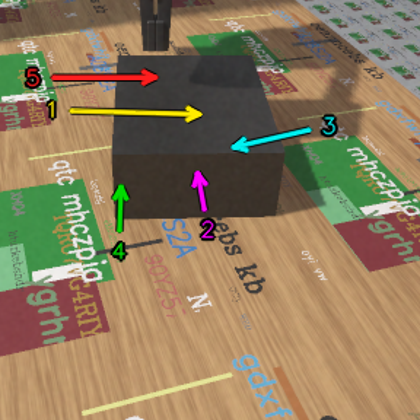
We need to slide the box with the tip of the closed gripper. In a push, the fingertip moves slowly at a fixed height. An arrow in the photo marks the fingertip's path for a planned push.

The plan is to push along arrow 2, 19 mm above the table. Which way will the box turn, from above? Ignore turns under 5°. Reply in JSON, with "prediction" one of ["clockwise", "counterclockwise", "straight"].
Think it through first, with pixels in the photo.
The push goes from [204, 209] to [197, 173].
In the photo, it goes mostly up.
The center of mass is at [190, 129].
The push's line passes through the center of mass.
Pushing up, through the center of mass, slides it with almost no turn.
Answer: {"prediction": "straight"}
